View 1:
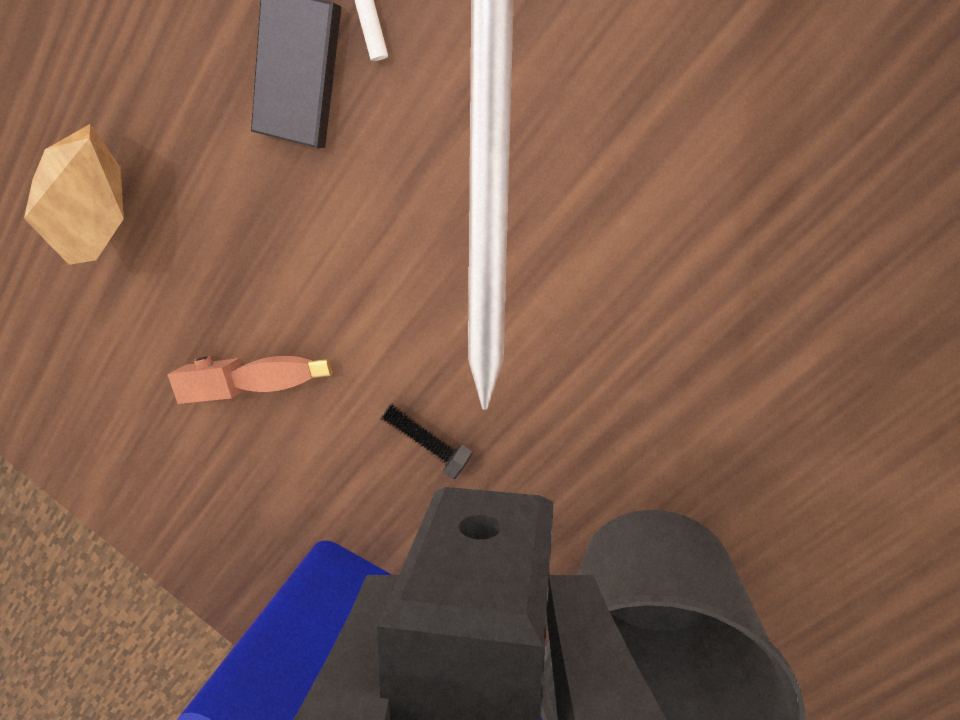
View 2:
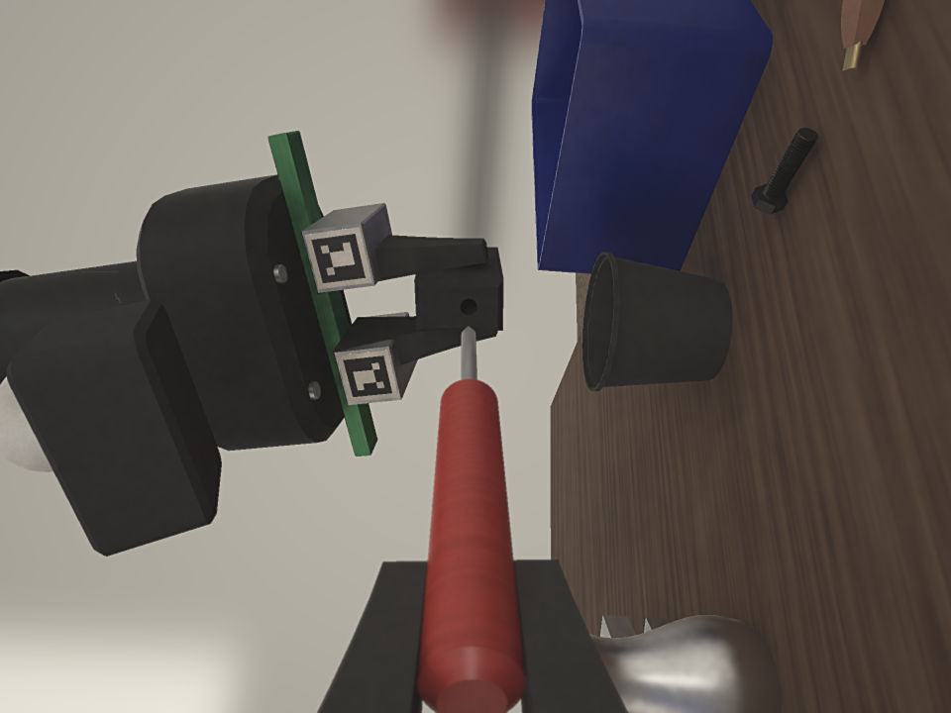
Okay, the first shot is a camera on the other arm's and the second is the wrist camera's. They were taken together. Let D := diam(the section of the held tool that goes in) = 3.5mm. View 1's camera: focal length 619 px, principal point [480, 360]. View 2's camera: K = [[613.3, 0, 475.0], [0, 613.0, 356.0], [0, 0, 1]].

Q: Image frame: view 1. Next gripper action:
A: It's lined up and straight, so slide it straight in.
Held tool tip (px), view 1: [484, 408]
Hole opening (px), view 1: [480, 526]
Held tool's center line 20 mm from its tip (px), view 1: [488, 204]
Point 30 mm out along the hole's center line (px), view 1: [484, 247]
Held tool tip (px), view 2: [468, 327]
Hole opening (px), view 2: [468, 306]
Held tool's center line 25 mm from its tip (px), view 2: [468, 370]
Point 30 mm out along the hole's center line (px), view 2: [469, 352]
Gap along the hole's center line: 13.9 mm
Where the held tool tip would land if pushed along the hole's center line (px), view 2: [468, 308]
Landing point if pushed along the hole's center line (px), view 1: [482, 527]
